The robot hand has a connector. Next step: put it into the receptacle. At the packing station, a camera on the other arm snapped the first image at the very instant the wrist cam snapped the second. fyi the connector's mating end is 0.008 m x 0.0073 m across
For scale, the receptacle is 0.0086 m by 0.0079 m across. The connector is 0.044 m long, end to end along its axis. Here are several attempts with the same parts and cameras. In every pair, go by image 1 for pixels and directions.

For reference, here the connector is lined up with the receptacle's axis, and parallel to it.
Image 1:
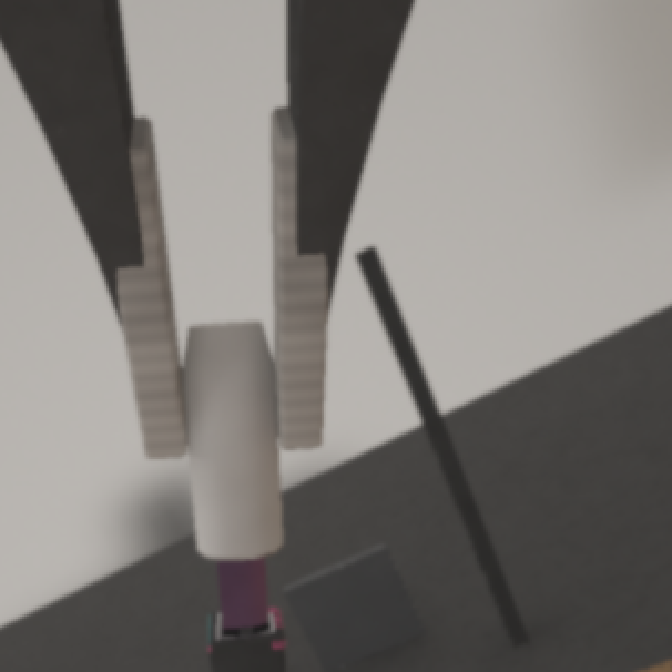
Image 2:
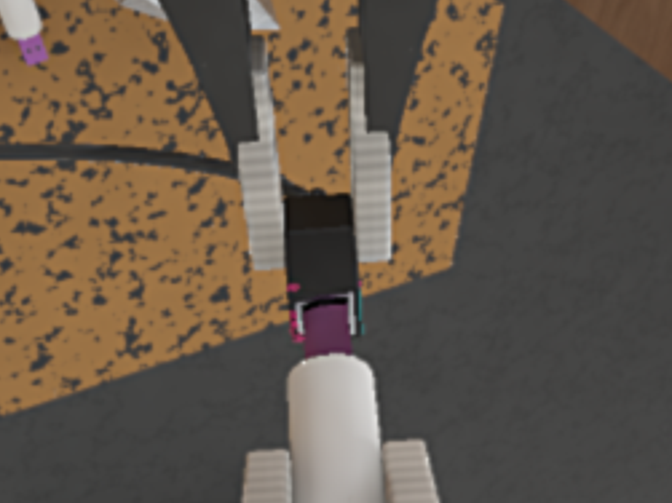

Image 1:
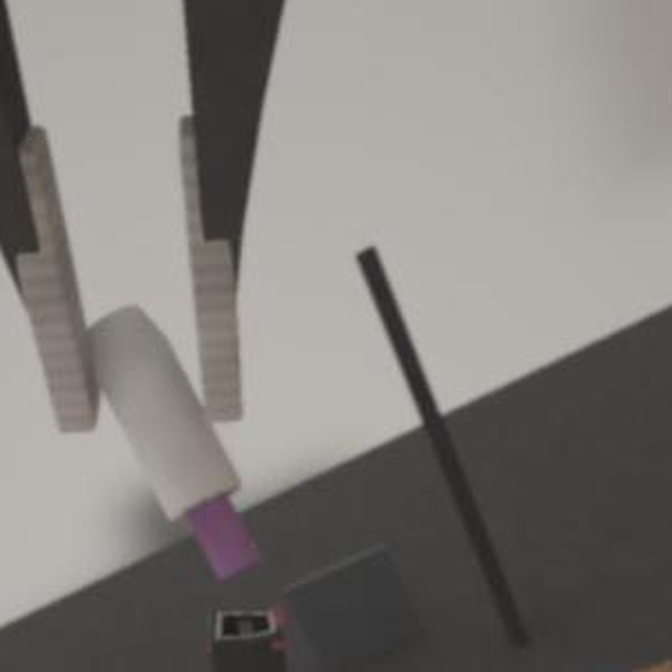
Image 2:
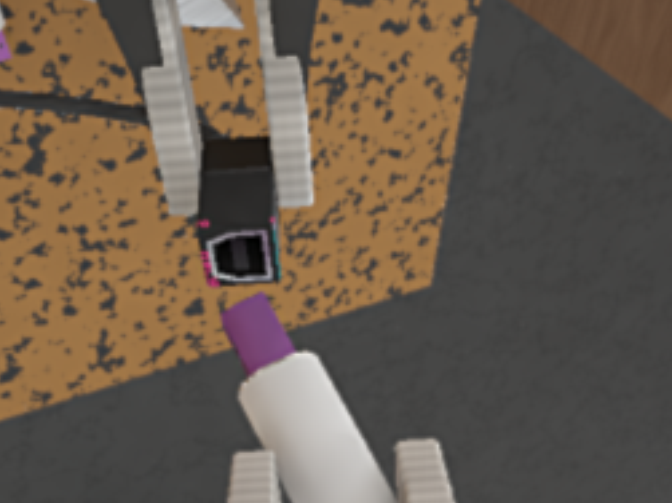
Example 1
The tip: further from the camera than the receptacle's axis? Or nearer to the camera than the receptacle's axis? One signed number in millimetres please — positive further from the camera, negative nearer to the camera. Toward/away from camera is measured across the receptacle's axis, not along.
4
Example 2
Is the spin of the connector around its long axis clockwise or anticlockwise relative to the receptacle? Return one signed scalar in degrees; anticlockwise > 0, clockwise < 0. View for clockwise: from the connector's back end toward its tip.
2
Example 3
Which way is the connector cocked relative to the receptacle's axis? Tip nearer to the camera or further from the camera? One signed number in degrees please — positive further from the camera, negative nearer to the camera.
-20
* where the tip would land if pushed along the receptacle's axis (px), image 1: (244, 613)

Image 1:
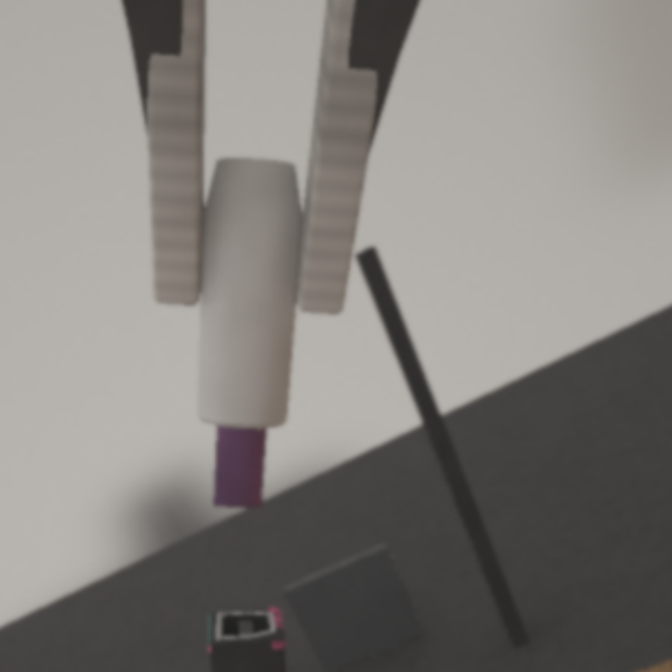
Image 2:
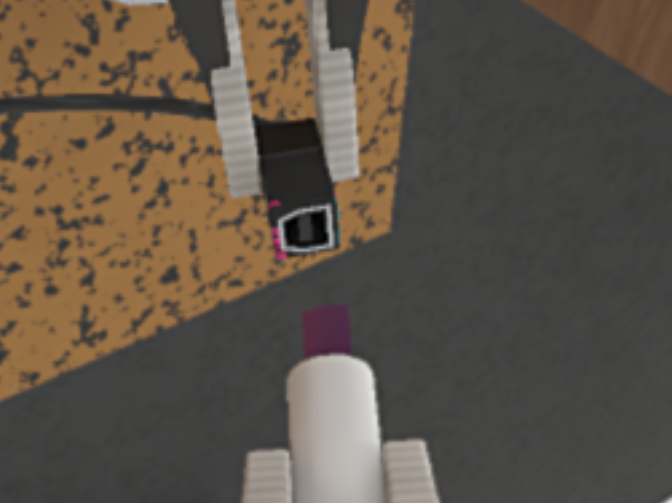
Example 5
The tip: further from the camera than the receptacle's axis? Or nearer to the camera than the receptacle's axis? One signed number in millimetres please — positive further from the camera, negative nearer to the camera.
2
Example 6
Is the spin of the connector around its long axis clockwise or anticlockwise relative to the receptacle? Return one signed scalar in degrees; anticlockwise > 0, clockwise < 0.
-1
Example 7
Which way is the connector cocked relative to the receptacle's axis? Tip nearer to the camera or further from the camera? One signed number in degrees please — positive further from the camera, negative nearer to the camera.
1
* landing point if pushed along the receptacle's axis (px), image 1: (245, 619)

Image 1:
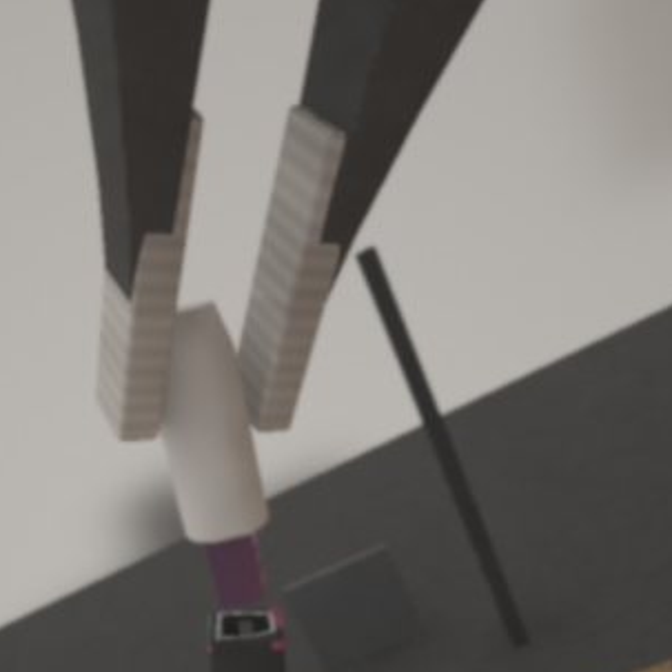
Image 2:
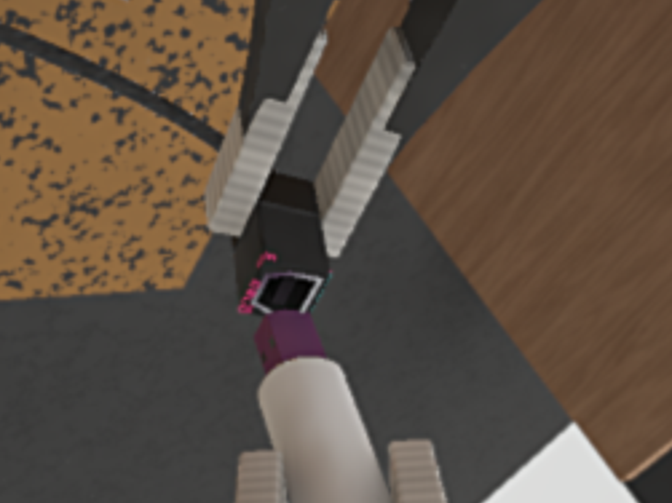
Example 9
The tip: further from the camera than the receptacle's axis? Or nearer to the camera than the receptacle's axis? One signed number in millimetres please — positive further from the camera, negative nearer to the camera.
4
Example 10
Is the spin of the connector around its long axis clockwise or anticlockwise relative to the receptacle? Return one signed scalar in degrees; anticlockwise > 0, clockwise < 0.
-3
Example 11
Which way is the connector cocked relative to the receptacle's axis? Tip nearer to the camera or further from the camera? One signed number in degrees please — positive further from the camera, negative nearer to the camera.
3
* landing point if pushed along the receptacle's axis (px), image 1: (245, 615)
